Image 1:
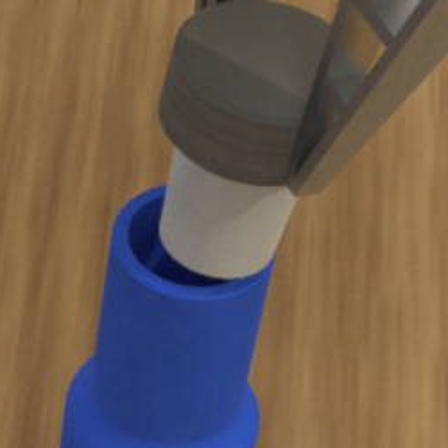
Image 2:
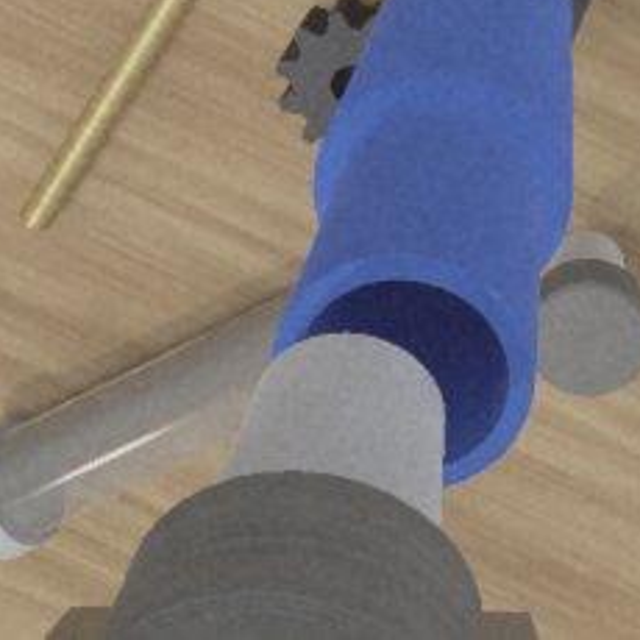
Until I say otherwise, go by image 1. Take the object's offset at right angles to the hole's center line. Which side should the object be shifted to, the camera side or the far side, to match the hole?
The far side, 4 mm.

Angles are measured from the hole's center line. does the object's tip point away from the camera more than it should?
no

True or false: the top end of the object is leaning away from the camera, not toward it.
True

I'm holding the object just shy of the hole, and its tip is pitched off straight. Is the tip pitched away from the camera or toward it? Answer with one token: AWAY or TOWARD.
TOWARD

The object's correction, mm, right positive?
-4 mm

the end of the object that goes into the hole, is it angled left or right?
left

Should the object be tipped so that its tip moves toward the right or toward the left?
Its tip should move toward the right.
